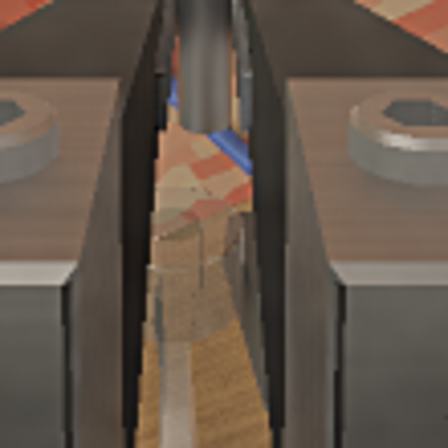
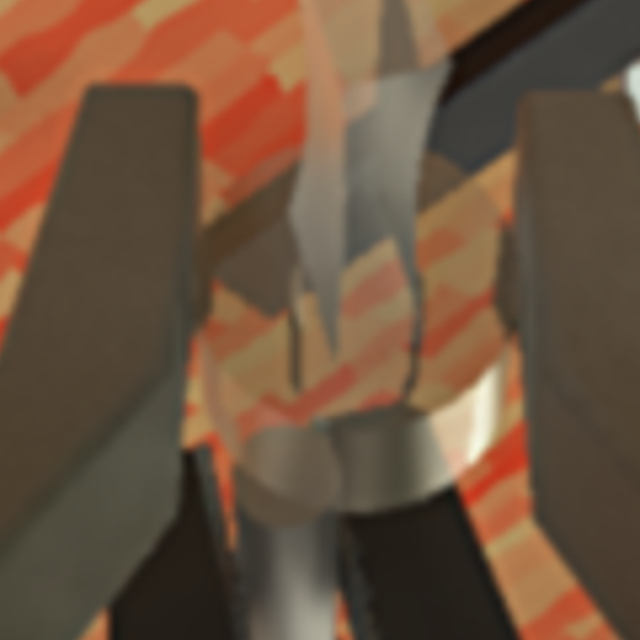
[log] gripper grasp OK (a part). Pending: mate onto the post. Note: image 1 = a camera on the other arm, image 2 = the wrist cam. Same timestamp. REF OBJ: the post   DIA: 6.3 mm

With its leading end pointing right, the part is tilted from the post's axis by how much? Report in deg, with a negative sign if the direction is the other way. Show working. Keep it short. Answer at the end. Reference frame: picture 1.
Leading end at (174, 224)
30 mm back along its center line: (177, 433)
If it were straight, that would be at (177, 433)
The difference has a component of 0.0 px left
At about 7.92 px/mm, that's 0.0 / 7.92 = 0.0 mm
Its tail end leans asin(0.0 / 30) = 0° that way
So: 0

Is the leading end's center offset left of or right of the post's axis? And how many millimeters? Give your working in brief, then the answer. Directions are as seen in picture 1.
Leading end at (174, 224), post at (204, 120)
Gap along the axis ≈ 13.3 mm
Pushed straight on, it lands at (172, 123)
Its miss has a component of 31.9 px left
Scale that way ≈ 8.59 px/mm
Offset = 31.9 / 8.59 = 3.7 mm
So: 3.7 mm left

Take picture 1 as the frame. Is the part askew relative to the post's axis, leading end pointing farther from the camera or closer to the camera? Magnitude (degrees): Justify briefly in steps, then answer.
Leading end at (174, 224)
30 mm back along its center line: (177, 433)
If it were straight, that would be at (177, 433)
The difference has a component of 0.0 px closer to the camera
At about 6.35 px/mm, that's 0.0 / 6.35 = 0.0 mm
Its tail end leans asin(0.0 / 30) = 0° that way
So: 0°
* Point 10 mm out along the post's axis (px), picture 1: (205, 196)
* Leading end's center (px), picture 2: (354, 366)
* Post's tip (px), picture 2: (285, 475)
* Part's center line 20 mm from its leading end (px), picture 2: (360, 170)
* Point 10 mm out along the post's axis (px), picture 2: (284, 397)
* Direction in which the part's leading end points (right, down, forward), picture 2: [-0.02, 0.63, 0.78]
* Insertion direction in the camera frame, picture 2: [-0.02, 0.63, 0.78]
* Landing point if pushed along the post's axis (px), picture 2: (350, 471)
